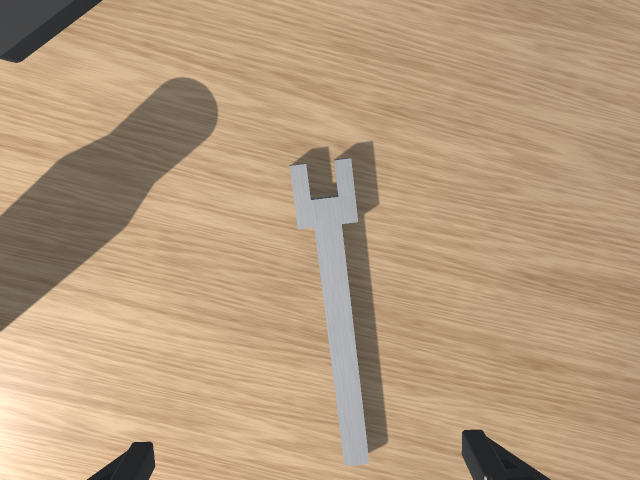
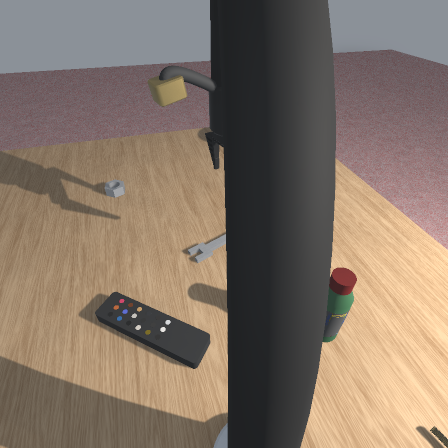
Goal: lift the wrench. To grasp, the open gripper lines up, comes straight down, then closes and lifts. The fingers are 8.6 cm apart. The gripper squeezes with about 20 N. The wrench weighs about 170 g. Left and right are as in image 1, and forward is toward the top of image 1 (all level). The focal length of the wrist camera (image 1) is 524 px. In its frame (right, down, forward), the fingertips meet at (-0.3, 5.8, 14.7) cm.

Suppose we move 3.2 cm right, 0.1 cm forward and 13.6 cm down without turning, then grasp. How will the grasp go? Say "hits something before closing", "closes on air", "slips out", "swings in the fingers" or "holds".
holds

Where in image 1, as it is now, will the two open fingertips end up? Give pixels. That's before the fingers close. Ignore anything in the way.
(290, 302) and (450, 296)
